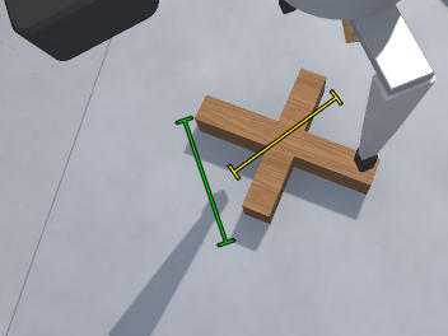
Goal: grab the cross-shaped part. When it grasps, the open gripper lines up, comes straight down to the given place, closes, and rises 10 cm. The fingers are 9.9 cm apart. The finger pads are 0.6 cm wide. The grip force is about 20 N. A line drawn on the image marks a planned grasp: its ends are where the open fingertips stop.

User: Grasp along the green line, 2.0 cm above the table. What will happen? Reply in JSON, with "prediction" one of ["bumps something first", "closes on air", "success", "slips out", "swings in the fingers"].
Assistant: {"prediction": "closes on air"}
